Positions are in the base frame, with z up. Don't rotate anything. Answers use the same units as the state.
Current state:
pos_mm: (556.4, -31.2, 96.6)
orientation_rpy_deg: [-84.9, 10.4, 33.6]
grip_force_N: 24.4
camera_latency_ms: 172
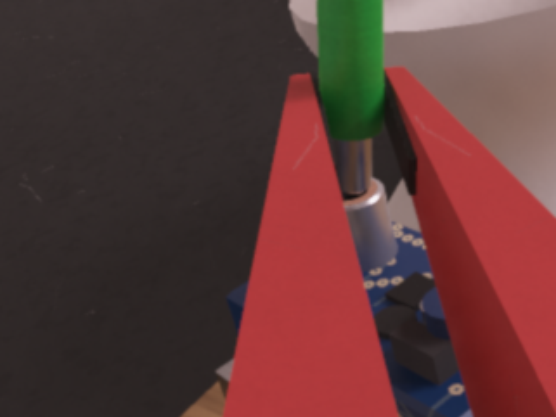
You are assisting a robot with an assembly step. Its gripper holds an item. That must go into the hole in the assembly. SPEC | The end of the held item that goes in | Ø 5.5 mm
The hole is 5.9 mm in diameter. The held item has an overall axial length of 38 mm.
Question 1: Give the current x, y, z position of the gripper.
(556.4, -31.2, 96.6)

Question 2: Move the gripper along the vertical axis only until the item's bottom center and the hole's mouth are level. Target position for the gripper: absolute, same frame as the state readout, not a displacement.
(556.4, -31.2, 93.9)
